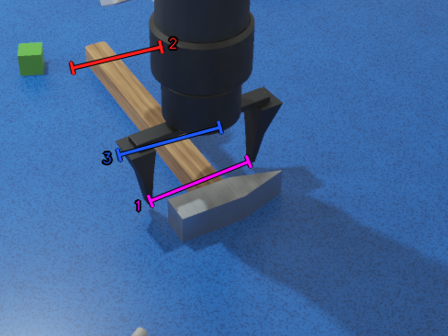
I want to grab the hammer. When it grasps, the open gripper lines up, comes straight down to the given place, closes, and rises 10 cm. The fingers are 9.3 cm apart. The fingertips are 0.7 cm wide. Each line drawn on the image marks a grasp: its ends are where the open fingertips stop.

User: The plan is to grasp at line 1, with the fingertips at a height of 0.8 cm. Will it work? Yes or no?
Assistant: Yes
